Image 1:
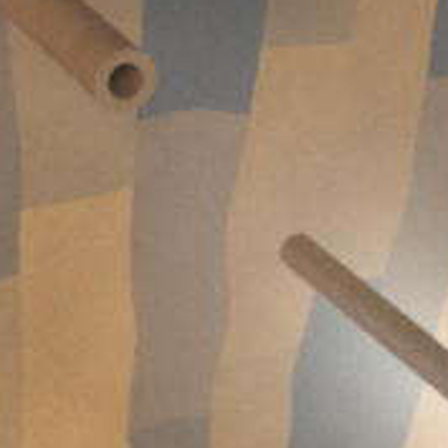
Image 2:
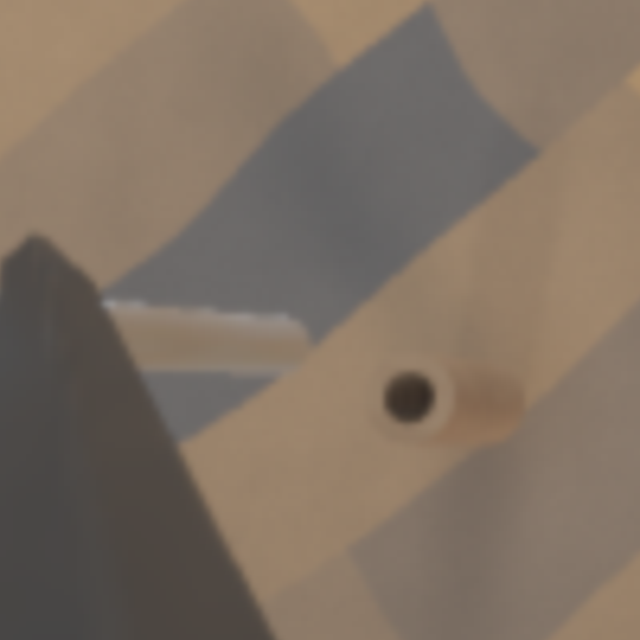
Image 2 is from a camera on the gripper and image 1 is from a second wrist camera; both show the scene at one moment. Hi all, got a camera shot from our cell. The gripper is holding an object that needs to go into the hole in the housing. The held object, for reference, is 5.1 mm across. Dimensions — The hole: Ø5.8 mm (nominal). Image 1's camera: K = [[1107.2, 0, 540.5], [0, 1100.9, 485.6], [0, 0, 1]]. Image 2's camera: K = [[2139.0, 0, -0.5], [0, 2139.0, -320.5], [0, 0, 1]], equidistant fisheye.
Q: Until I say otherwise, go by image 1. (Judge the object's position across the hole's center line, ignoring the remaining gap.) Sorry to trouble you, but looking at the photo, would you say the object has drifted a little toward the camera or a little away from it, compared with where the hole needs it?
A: away
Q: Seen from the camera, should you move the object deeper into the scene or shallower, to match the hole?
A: Shallower
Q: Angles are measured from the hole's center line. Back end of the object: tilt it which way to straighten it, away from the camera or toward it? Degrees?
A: Away from the camera, 2°
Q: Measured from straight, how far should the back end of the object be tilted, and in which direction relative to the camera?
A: 2°, away from the camera
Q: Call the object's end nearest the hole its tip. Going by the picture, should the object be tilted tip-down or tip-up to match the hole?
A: tip-up
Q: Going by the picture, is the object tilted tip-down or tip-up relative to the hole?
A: tip-down
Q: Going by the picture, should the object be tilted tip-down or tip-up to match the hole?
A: tip-up
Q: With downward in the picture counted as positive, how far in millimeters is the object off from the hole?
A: +2 mm
